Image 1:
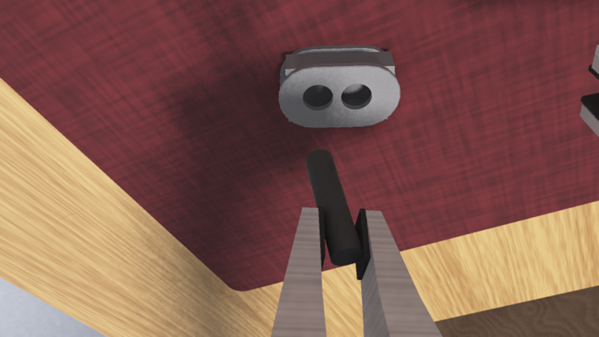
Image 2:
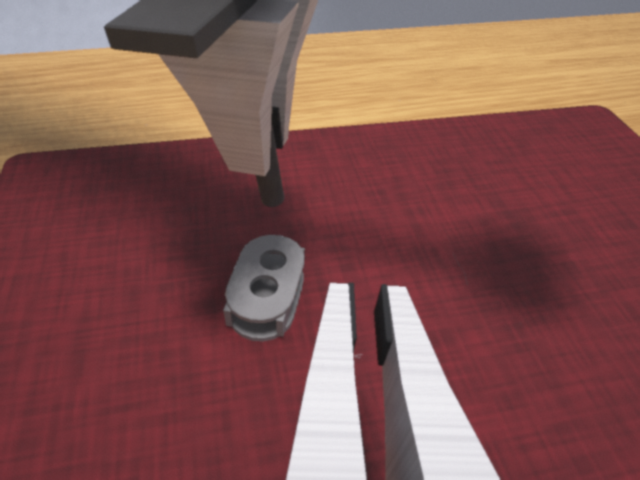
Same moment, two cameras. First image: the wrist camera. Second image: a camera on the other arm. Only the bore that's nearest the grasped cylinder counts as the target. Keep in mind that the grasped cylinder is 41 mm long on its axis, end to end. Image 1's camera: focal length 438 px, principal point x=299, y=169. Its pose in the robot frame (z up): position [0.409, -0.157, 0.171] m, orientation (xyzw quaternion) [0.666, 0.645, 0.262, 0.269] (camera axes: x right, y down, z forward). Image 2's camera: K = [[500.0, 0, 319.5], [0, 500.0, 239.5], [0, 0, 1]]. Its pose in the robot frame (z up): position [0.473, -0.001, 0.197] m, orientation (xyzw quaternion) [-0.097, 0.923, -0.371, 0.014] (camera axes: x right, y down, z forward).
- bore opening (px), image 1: x=318, y=98
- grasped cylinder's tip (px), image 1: x=318, y=159
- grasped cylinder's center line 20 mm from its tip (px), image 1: x=331, y=202
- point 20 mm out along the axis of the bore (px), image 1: x=319, y=127
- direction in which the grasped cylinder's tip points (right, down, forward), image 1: [-0.18, -0.73, 0.66]
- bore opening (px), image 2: x=273, y=259
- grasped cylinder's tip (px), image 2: x=272, y=197
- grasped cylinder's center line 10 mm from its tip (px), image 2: x=269, y=182
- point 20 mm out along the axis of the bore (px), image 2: x=272, y=230
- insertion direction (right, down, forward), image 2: [-0.05, 0.69, 0.72]
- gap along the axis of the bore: 38 mm
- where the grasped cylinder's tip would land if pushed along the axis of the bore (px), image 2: x=274, y=258
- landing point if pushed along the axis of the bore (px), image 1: x=315, y=97
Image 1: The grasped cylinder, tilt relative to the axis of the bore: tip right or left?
left
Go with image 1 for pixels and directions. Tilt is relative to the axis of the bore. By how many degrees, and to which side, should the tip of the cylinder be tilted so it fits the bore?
10° to the right
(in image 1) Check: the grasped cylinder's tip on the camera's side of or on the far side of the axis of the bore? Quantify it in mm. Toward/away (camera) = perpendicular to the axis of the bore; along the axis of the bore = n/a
1 mm to the camera's side
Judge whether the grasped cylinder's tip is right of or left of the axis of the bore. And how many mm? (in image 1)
1 mm left
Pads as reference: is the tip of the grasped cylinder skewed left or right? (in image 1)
left
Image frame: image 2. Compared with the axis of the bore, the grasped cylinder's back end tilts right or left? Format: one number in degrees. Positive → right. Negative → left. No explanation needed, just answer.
-6
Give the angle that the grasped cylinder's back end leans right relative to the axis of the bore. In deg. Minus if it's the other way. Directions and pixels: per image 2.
-6
